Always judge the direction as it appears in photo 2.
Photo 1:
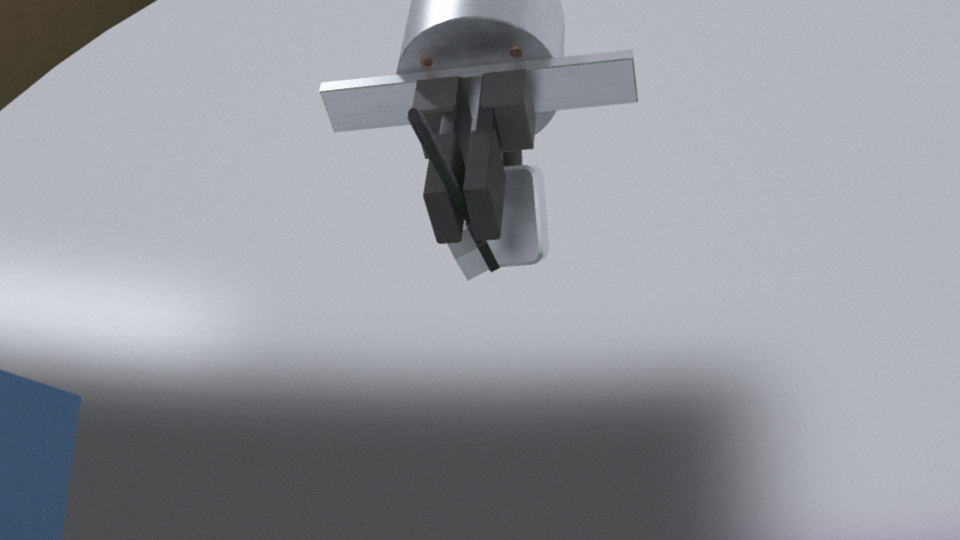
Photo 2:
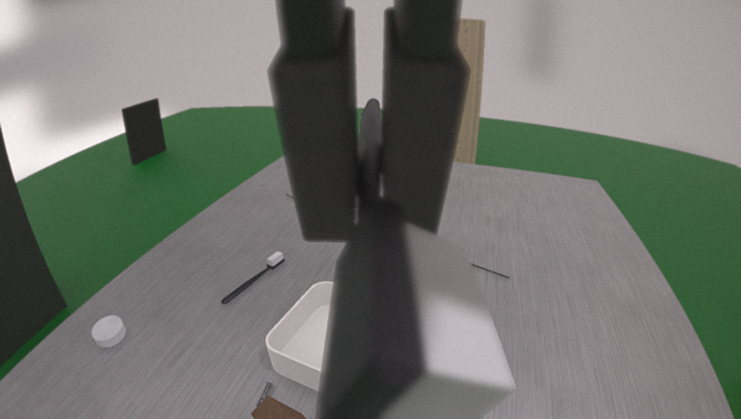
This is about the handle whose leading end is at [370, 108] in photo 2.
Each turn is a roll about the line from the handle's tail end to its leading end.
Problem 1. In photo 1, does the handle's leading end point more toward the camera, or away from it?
Toward
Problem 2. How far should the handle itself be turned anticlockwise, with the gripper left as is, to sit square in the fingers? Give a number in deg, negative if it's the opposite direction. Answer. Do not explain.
+25
